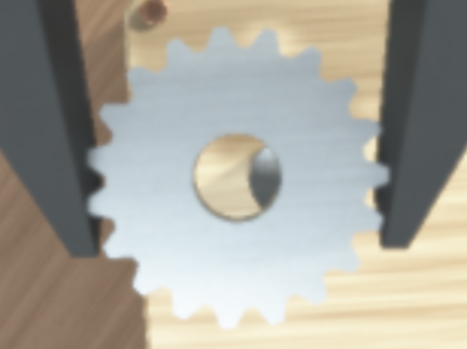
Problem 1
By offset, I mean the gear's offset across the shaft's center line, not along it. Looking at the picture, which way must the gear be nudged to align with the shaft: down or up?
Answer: Down

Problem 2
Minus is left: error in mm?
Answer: -6.7 mm

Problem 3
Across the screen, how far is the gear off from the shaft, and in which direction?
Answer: 6.7 mm to the left

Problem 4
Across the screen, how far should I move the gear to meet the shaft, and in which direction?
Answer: 6.7 mm to the right
